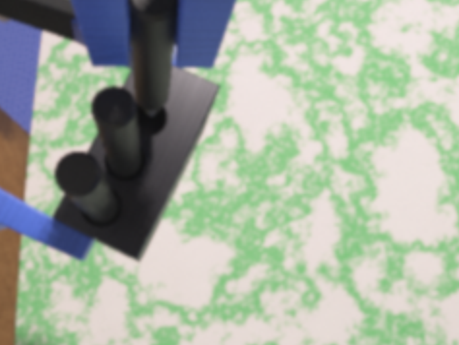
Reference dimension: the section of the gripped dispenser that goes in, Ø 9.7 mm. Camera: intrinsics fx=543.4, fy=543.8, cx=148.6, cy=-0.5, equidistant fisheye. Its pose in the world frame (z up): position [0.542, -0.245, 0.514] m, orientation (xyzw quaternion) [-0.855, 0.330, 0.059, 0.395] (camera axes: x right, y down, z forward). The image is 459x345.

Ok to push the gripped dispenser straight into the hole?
Yes. It's lined up and straight, so slide it straight in.
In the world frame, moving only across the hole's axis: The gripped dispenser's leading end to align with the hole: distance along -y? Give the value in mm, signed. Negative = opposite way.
-0.1
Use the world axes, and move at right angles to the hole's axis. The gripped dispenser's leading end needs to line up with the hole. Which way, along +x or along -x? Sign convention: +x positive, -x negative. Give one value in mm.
-1.5
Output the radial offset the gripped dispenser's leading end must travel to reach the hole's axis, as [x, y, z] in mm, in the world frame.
[-1.5, 0.1, 0.3]
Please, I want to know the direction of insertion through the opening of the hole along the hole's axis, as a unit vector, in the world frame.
[-0.15, 0.40, -0.90]
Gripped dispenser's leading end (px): [151, 113]
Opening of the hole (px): [147, 117]
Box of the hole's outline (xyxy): [127, 98, 167, 136]
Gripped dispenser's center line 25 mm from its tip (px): [151, 89]
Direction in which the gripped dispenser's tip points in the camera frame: [0.00, 0.48, 0.88]
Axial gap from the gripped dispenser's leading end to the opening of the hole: 1.6 mm
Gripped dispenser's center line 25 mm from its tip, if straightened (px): [151, 89]
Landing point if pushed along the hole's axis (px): [151, 114]
